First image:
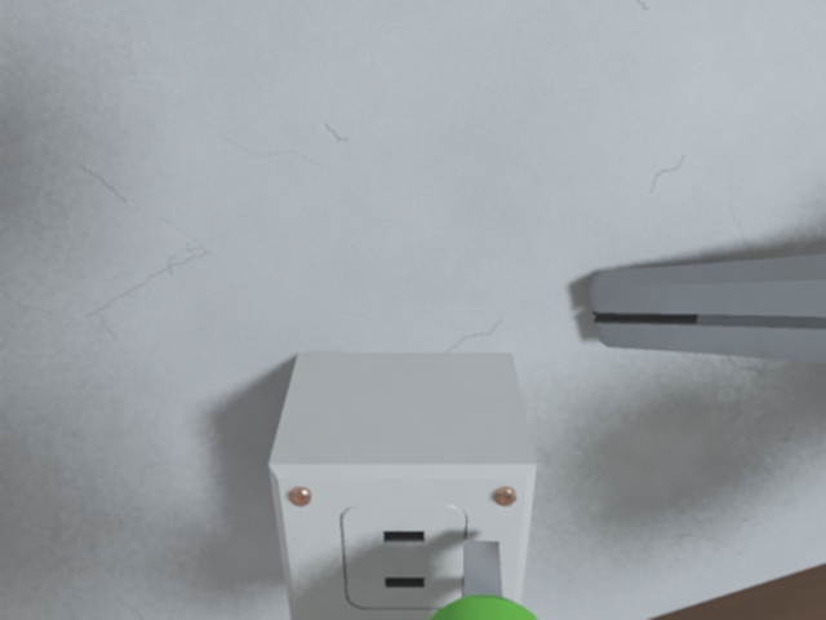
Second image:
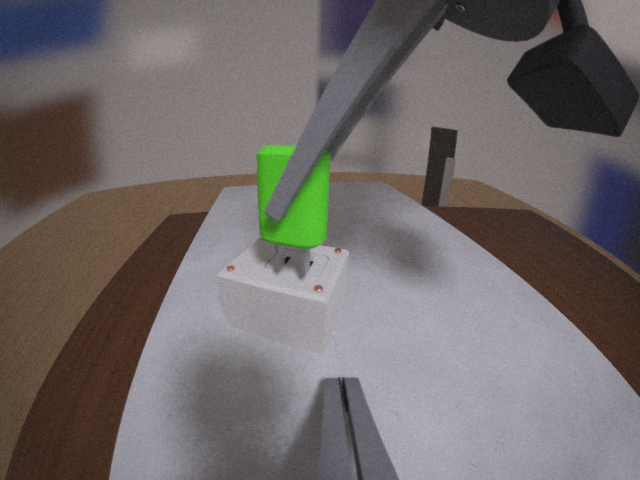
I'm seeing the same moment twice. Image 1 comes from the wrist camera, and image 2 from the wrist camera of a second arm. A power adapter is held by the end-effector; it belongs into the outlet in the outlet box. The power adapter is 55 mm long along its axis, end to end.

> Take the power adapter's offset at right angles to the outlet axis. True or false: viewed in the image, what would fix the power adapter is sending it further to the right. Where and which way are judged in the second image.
True
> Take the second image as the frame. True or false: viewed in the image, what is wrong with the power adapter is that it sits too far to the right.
False
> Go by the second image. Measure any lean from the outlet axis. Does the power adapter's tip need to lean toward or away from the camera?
It needs to lean away from the camera.
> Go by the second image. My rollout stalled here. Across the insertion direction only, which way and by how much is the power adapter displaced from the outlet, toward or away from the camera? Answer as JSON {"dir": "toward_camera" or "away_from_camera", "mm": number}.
{"dir": "toward_camera", "mm": 14.1}
